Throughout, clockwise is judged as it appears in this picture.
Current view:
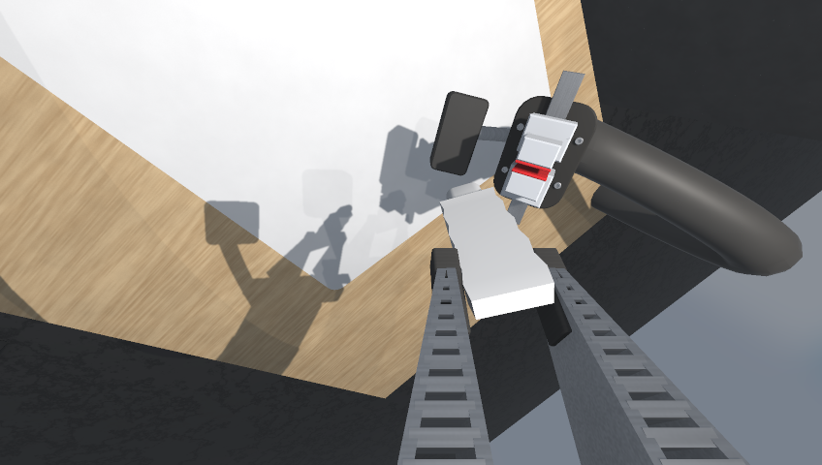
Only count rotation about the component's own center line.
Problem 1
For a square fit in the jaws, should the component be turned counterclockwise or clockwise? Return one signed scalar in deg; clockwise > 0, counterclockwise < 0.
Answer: 17

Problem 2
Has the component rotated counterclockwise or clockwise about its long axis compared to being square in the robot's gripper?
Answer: Counterclockwise
